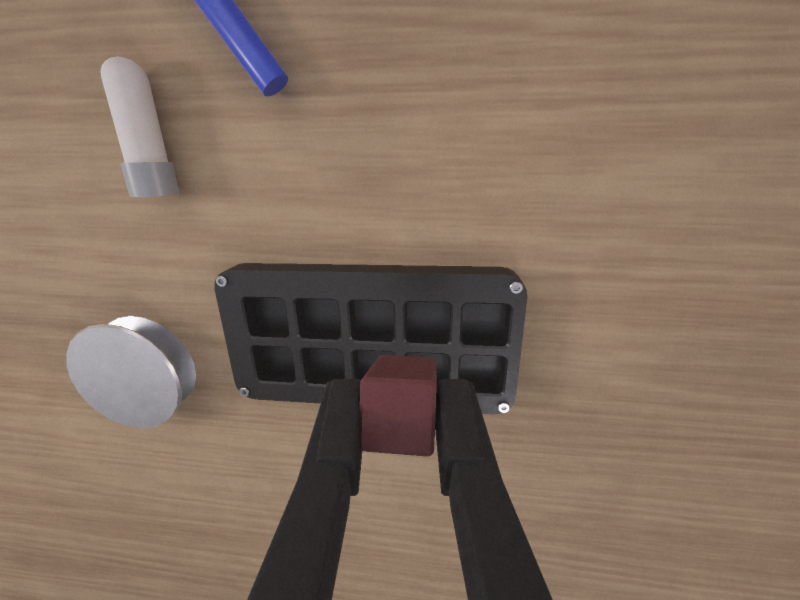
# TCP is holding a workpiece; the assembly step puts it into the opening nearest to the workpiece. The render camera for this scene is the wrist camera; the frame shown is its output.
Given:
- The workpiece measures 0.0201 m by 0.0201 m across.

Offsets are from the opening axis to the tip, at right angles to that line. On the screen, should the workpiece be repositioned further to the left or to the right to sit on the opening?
It should be repositioned further to the right.
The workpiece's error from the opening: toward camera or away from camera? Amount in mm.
Away from camera, 1 mm.
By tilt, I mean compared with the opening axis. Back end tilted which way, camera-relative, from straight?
Toward the camera.
